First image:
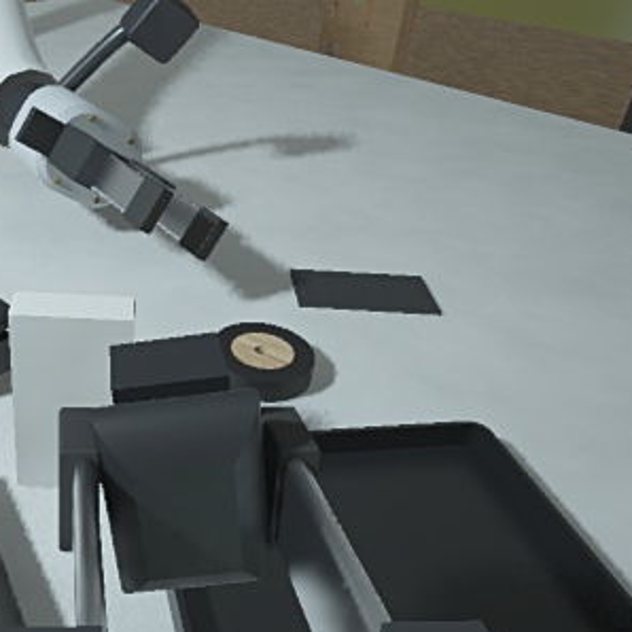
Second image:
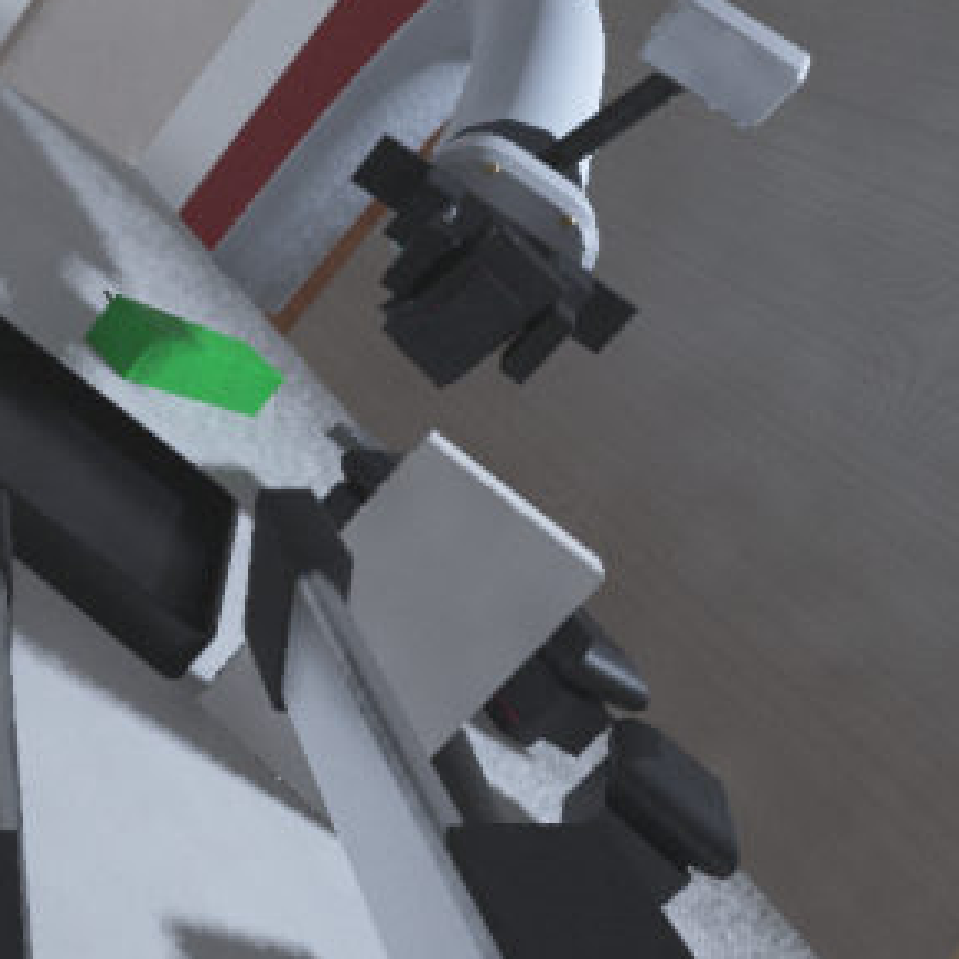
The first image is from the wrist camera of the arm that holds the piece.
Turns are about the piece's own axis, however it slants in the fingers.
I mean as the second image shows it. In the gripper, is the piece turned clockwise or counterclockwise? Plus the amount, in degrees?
10° clockwise

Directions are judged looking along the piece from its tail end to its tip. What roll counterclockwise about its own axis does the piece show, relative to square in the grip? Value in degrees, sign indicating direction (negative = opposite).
10

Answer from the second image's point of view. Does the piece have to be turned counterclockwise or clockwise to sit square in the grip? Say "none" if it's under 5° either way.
counterclockwise
